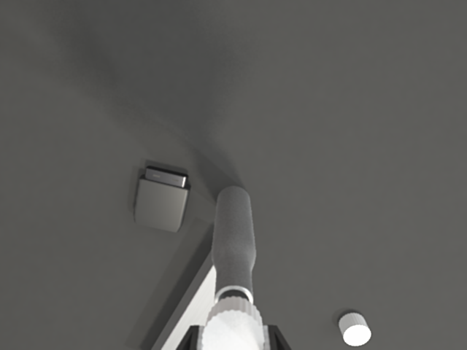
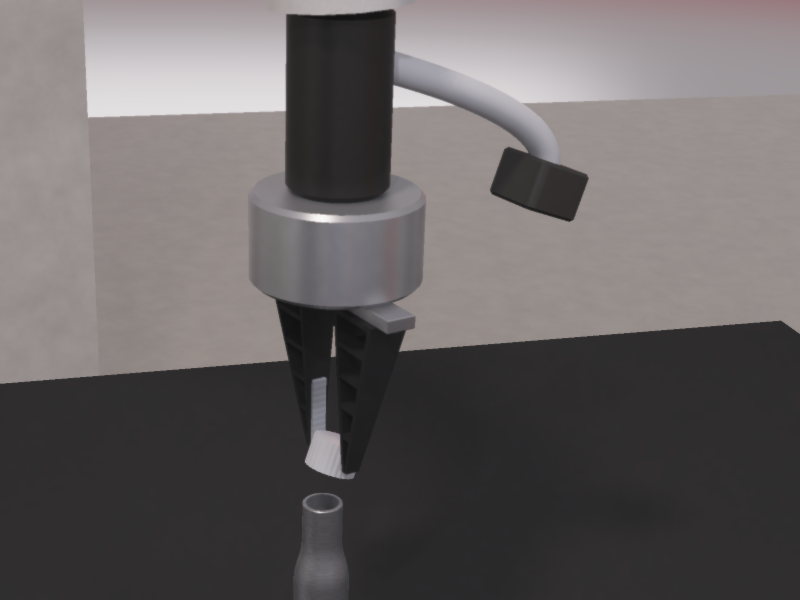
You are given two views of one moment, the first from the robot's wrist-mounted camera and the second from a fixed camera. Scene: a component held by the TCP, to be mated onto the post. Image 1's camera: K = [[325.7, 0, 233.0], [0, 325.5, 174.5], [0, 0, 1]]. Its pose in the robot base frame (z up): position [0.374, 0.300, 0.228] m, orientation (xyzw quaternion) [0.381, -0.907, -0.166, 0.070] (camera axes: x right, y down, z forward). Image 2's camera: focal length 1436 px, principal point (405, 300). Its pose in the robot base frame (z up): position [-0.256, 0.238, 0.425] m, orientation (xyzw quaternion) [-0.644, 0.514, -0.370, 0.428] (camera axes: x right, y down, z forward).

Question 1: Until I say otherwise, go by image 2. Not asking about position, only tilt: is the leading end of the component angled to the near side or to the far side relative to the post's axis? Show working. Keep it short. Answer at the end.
Leading end at (329, 469)
10 mm back along its center line: (336, 448)
If it were straight, that would be at (329, 448)
The difference has a component of 2.3 px to the far side
At about 1.03 px/mm, that's 2.3 / 1.03 = 2.2 mm
Its rear end leans asin(2.2 / 10) = 13° that way, so its leading end points to the near side
So: Near side

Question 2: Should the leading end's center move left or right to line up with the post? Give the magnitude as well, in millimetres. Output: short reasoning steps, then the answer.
Leading end at (329, 469), post at (322, 502)
Gap along the axis ≈ 16.0 mm
Pushed straight on, it lands at (328, 500)
Its miss has a component of 6.0 px right
Scale that way ≈ 2.23 px/mm
Offset = 6.0 / 2.23 = 2.7 mm
So: Left, 2.7 mm

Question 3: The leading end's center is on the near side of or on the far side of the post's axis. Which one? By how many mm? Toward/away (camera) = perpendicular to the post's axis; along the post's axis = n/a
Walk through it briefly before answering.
Image 2: leading end at (329, 469), post at (322, 502)
Image 1: leading end at (234, 324), post at (233, 302)
Let g be the gap along the axis, d the offset away from image 2's camera, and s the offset to the right in image 2
s ≈ 2.7 mm
In image 2 it looks 14.7 mm out along the axis: 0.87 g + 0.49 d = 14.7
In image 1 it looks 0.2 mm across the axis (right is positive): -0.85 d + 0.53 s = 0.2
Solving: g = 16.1 mm, d = 1.4 mm
So: Far side, 1.4 mm

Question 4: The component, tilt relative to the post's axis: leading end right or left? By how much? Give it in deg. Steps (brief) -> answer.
Leading end at (329, 469)
10 mm back along its center line: (336, 448)
If it were straight, that would be at (329, 448)
The difference has a component of 6.7 px right
At about 2.26 px/mm, that's 6.7 / 2.26 = 3.0 mm
Its rear end leans asin(3.0 / 10) = 17° that way, so its leading end points left
So: Left, 17°
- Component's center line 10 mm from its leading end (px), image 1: (233, 336)
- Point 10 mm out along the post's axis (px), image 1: (233, 318)
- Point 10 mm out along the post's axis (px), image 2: (323, 482)
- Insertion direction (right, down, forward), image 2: [-0.04, 0.93, 0.36]
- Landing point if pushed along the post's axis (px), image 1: (234, 296)

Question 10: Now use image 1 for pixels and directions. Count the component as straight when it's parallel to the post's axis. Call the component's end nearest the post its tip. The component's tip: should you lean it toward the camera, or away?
toward

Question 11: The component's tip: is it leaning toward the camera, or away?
away
